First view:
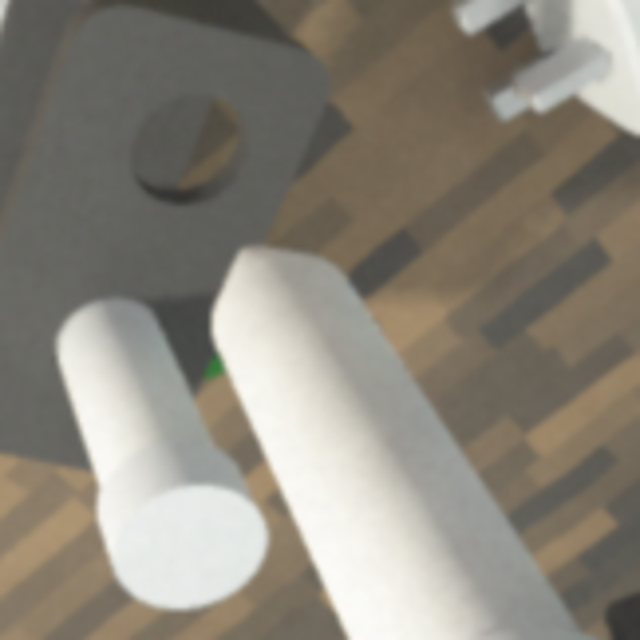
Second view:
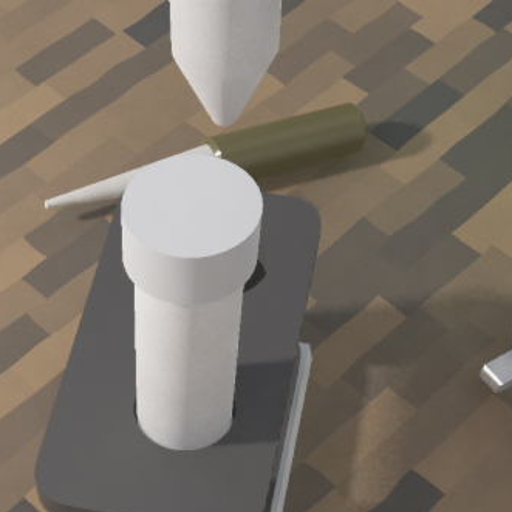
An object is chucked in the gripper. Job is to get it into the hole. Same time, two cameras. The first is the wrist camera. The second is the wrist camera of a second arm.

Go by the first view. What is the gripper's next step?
Tilt the object's back end 2° right, pivoting on its tip. Move the object 1 mm right. Then push it straight in.
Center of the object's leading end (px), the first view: [252, 261]
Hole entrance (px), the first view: [190, 151]
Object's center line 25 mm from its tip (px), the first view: [303, 352]
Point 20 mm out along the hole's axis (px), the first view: [223, 204]
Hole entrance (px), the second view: [221, 260]
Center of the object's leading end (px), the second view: [224, 117]
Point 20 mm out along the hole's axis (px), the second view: [226, 190]
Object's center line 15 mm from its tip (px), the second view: [225, 49]
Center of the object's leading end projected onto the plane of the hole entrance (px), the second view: [216, 260]
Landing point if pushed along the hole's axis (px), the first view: [183, 150]
